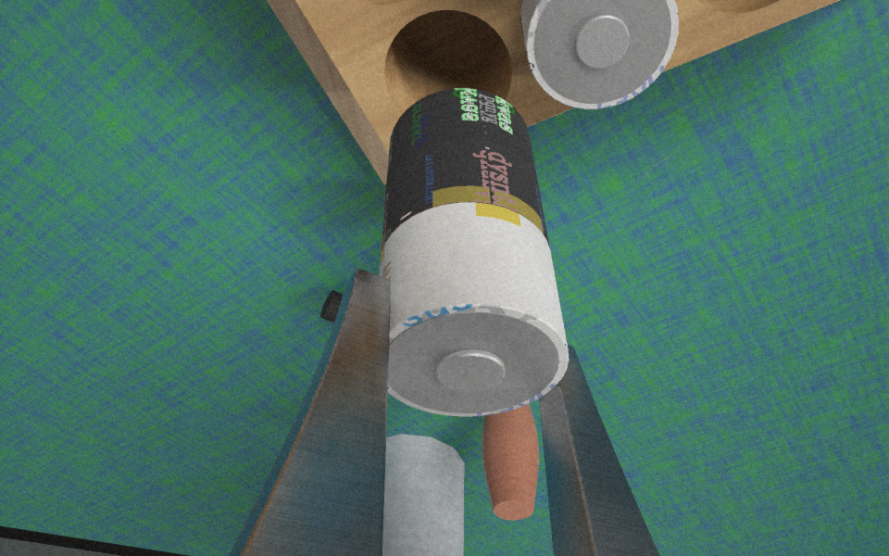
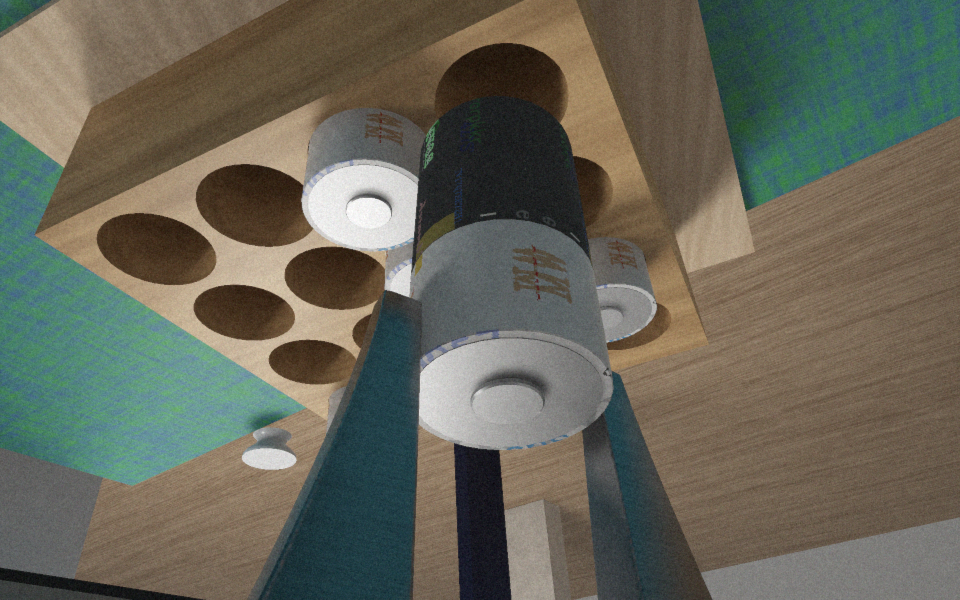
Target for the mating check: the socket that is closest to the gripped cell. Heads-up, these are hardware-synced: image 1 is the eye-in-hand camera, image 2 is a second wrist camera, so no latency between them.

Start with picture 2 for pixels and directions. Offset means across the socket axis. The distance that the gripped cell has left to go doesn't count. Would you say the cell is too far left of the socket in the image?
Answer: Yes
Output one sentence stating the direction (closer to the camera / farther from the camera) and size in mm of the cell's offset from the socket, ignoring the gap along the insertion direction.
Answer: The cell is 6.2 mm closer to the camera.
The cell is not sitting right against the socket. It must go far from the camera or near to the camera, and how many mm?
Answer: Far from the camera, by 6.2 mm.
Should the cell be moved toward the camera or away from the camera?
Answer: away from the camera
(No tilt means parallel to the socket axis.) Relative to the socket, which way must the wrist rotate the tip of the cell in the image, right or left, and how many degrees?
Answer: Left, 2 degrees
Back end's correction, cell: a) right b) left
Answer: a
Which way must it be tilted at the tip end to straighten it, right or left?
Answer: left
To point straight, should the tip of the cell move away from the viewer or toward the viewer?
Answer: toward
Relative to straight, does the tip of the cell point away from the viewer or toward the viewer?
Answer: away
